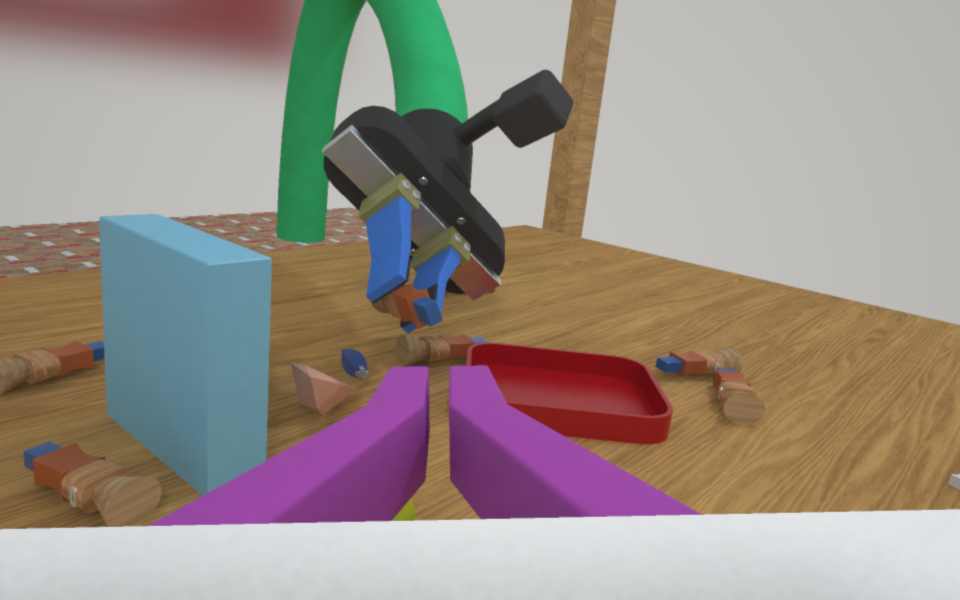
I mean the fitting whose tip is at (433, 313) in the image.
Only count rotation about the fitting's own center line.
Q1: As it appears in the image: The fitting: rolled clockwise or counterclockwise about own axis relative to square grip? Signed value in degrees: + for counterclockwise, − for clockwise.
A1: -26

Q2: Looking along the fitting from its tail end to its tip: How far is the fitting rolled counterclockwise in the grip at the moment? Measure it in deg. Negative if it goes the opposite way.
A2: 26

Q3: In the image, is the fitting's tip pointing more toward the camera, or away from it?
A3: toward
